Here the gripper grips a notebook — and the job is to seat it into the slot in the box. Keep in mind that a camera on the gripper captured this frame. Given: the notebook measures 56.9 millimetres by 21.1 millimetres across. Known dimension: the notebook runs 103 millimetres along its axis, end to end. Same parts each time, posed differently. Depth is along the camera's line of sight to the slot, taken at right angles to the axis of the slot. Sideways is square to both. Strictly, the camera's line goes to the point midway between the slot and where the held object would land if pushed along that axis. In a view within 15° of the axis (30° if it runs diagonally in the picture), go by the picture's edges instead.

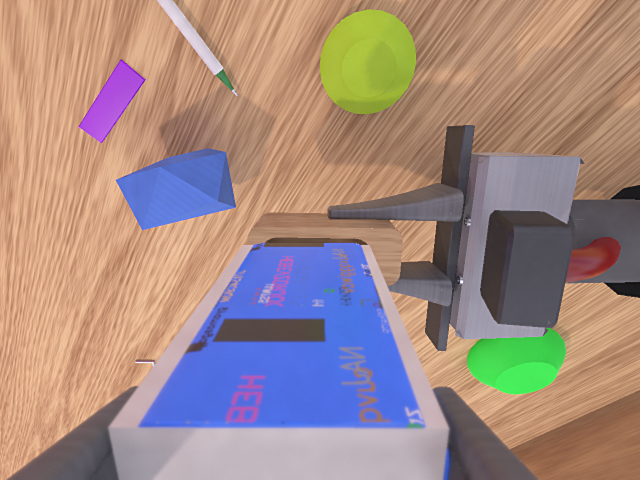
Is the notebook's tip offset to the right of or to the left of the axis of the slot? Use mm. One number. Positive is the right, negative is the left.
-3.7
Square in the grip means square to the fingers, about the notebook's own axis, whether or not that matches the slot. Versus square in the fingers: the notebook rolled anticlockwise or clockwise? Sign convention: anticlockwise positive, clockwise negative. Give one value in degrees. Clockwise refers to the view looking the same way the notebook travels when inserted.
0.0
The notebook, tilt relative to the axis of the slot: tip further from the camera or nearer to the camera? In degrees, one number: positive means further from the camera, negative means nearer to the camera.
0.0
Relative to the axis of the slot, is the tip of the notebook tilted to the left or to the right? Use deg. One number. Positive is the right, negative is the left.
0.0
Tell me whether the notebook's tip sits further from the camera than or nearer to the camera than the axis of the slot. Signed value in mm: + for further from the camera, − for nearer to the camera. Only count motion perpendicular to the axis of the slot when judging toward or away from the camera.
-5.2
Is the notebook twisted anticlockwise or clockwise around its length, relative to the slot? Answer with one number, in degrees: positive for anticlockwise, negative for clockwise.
1.0
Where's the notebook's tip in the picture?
[307, 265]
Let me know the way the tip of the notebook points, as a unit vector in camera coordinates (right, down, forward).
[0.01, -0.28, 0.96]
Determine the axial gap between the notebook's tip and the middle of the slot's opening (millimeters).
25.8

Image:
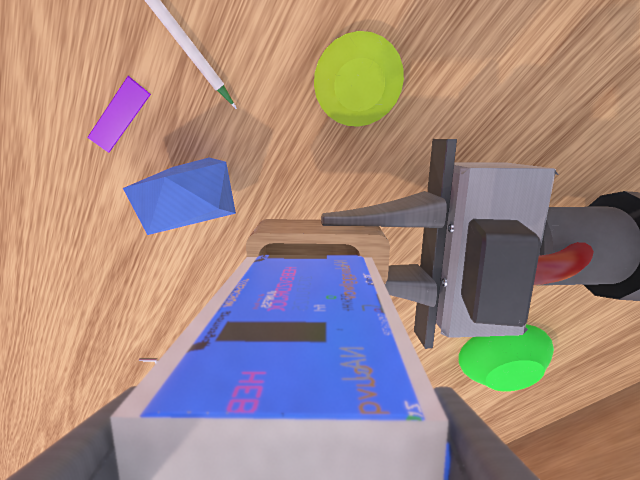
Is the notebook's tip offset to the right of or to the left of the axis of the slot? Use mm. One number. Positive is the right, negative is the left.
1.1
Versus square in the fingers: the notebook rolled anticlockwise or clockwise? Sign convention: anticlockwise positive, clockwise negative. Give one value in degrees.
0.0
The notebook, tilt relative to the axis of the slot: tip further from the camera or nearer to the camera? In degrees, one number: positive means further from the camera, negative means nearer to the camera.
3.7
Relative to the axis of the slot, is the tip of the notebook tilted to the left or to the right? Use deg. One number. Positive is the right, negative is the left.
1.1
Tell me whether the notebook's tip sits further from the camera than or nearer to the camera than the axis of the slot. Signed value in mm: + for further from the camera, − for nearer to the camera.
-6.8
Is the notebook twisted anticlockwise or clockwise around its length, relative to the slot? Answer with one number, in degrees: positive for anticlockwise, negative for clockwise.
1.0
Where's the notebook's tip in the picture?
[310, 277]
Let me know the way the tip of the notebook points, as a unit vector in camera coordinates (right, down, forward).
[0.02, -0.21, 0.98]
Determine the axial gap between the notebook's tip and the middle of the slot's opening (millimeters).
39.2

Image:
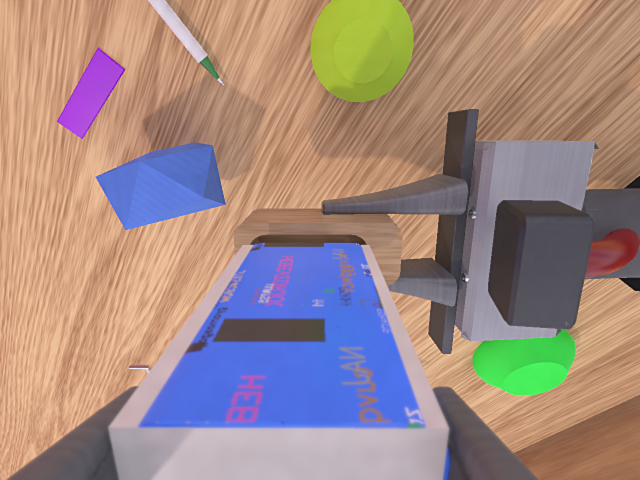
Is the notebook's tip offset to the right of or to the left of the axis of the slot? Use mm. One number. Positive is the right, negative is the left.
0.0
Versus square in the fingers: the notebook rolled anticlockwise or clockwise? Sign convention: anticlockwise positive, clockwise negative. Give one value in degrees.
0.0
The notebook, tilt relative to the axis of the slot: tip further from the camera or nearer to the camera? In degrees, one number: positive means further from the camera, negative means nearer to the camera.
0.0
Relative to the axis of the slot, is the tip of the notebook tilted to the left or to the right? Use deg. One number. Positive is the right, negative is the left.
0.0
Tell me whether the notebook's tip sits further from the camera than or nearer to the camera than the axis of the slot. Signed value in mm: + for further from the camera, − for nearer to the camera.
0.0
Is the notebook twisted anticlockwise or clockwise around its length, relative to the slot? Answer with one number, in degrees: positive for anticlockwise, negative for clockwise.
0.0
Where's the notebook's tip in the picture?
[307, 265]
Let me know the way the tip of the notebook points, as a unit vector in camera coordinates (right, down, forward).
[0.01, -0.28, 0.96]
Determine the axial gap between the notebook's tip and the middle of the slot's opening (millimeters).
12.4

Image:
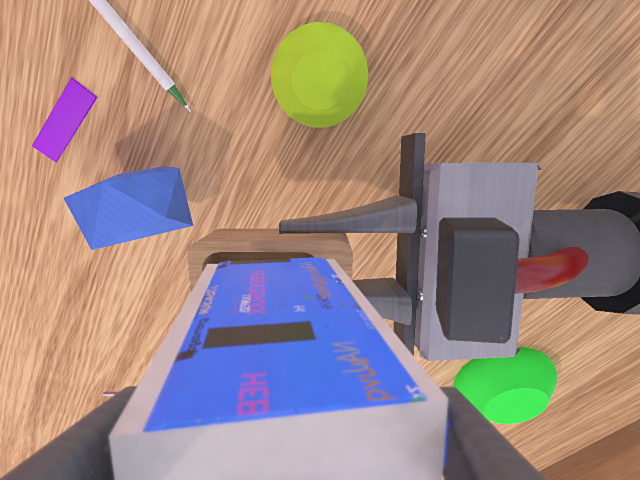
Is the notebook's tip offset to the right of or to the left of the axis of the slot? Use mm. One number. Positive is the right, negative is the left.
7.0
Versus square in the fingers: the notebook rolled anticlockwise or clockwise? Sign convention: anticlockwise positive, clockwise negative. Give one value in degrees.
0.0
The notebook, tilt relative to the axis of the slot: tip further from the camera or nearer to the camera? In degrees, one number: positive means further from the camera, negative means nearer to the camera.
4.7
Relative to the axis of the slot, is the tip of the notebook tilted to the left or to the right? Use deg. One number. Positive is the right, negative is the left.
-8.4
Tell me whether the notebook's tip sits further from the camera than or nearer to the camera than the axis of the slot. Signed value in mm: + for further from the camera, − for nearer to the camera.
-4.2
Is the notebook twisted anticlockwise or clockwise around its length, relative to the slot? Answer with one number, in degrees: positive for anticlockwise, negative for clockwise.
0.0
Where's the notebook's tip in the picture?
[274, 281]
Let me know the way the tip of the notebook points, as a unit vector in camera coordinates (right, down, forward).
[-0.16, -0.19, 0.97]
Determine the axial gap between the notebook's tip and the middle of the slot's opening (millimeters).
13.9

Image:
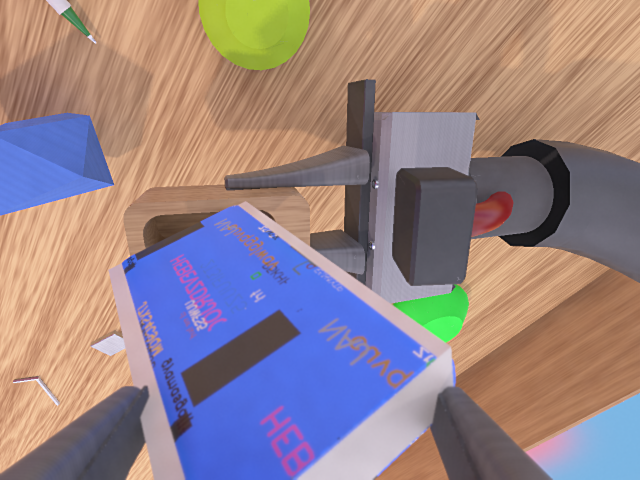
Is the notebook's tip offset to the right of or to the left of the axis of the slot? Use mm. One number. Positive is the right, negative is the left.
-6.3
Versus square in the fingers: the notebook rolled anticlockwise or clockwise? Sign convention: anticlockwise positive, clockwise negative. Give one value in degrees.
16.2
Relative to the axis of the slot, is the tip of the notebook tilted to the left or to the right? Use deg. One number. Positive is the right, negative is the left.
-20.1
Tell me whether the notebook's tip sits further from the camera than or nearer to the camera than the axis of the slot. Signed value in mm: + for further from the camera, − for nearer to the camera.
2.1
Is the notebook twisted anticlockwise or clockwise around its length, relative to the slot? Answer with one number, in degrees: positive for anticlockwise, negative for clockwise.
18.9
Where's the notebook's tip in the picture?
[193, 251]
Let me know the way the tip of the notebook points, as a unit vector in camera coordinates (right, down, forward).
[-0.54, -0.36, 0.76]
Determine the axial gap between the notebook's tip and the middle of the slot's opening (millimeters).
18.2

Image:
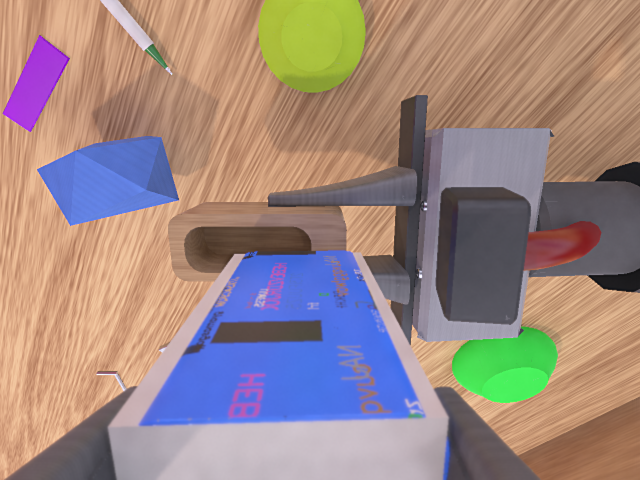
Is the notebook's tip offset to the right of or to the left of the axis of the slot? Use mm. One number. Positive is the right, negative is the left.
25.4
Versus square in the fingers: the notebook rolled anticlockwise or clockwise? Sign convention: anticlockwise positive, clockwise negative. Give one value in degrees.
0.1
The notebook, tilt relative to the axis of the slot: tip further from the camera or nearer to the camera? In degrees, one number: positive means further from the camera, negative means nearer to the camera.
2.0
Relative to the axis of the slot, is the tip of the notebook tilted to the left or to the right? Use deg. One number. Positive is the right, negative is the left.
-1.6
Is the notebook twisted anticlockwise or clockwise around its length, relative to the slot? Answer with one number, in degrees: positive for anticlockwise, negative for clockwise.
0.1
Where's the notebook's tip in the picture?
[299, 273]
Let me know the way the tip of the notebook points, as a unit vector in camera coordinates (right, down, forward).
[-0.03, -0.23, 0.97]
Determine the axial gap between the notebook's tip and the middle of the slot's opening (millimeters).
3.4

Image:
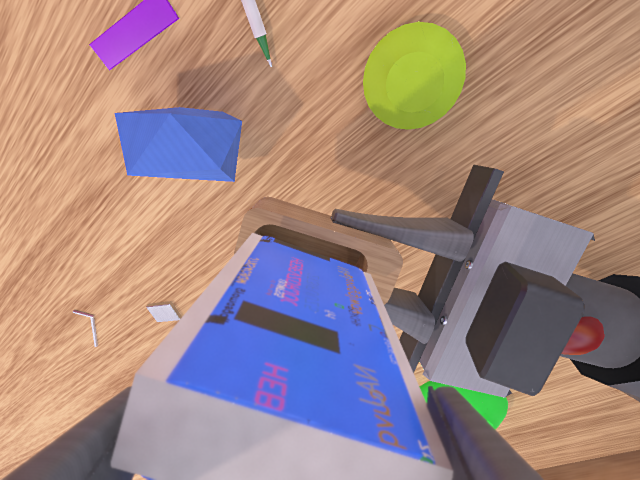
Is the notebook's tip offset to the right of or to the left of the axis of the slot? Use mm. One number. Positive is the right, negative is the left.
-0.5
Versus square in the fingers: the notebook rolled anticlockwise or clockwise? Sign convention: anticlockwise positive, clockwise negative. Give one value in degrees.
-20.3
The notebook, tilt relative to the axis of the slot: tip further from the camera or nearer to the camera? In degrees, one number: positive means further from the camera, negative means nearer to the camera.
1.9
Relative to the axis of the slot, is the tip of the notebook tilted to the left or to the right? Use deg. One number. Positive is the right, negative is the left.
-0.3
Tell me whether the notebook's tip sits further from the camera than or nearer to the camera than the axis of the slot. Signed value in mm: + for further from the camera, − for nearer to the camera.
2.8
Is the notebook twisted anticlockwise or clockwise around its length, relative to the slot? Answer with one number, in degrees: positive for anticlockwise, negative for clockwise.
-2.5
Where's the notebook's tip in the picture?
[306, 273]
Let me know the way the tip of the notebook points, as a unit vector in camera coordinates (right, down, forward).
[0.00, -0.24, 0.97]
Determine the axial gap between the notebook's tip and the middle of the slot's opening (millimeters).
13.3

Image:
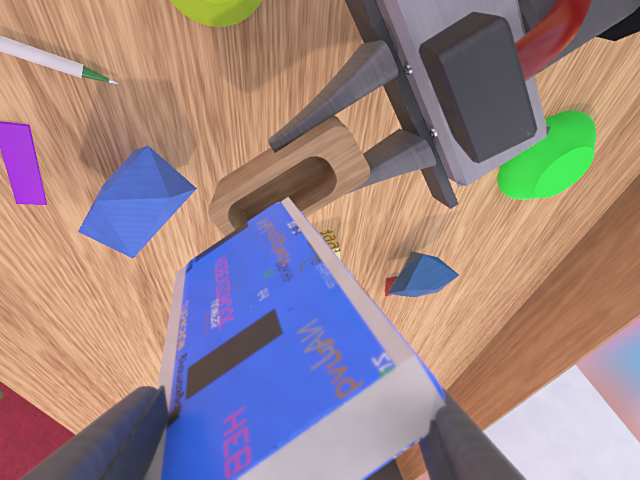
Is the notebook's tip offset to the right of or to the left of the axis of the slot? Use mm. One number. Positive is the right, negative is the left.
-15.4
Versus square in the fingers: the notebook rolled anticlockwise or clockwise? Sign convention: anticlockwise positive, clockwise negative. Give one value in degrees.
30.3
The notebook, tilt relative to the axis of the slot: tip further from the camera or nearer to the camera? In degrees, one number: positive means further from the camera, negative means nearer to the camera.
7.3
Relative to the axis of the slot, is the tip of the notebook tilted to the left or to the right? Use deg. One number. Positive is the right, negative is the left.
-8.8
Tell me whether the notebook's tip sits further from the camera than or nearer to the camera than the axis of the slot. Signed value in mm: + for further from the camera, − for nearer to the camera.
12.4
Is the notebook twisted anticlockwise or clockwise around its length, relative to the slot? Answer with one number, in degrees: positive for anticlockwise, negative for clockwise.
-1.0
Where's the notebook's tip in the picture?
[247, 250]
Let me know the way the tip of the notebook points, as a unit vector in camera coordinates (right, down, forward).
[-0.28, -0.36, 0.89]
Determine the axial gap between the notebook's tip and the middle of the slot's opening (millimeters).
29.6
